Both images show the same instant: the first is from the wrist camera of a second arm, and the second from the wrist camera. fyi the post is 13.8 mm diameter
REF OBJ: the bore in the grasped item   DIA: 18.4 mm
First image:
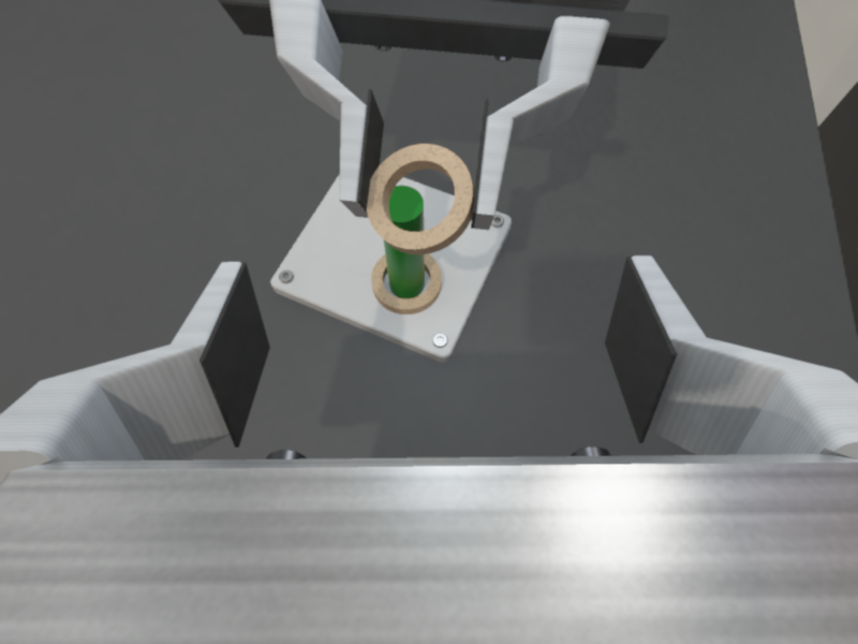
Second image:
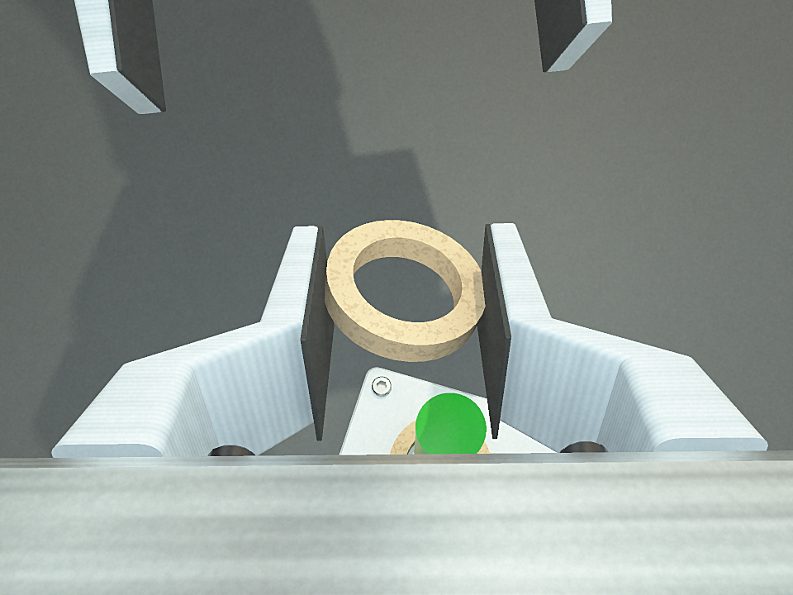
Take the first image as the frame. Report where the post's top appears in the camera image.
(401, 203)
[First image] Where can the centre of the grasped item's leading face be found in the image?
(423, 203)
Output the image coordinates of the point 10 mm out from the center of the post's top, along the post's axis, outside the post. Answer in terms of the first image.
(399, 182)
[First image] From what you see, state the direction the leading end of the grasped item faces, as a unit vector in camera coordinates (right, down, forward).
[0.25, 0.17, 0.95]
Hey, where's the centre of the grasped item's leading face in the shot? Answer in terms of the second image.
(401, 296)
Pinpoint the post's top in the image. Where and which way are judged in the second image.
(450, 427)
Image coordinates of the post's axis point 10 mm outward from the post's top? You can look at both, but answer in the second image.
(454, 415)
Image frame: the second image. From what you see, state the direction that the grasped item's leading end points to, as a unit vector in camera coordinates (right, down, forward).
[-0.20, 0.63, 0.75]
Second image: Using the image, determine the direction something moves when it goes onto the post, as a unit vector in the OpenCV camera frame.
[0.02, 0.40, 0.92]
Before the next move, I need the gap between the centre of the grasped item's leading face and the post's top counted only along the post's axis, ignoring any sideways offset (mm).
24.5
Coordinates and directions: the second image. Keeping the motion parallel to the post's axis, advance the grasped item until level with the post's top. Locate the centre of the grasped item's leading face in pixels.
(403, 344)
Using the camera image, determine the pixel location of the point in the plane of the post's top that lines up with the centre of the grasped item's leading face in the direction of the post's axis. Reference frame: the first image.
(423, 254)
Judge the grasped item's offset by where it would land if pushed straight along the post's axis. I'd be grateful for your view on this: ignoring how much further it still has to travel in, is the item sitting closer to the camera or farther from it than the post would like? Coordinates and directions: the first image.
closer
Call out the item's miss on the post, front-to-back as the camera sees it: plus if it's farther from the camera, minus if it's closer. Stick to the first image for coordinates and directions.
-18.5 mm
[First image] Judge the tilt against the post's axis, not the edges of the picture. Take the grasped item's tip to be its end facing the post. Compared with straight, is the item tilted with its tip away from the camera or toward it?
It's tilted with its tip away from the camera.
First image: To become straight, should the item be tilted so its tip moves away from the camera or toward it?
It should be tilted so its tip moves toward the camera.
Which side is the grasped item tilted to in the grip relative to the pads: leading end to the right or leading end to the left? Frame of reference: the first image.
right
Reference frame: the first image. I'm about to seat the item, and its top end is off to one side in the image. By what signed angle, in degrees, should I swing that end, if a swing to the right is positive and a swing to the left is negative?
15°
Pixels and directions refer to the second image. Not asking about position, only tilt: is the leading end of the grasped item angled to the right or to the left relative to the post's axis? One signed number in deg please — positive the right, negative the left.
-11
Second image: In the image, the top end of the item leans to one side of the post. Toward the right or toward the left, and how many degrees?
Toward the right, 11°
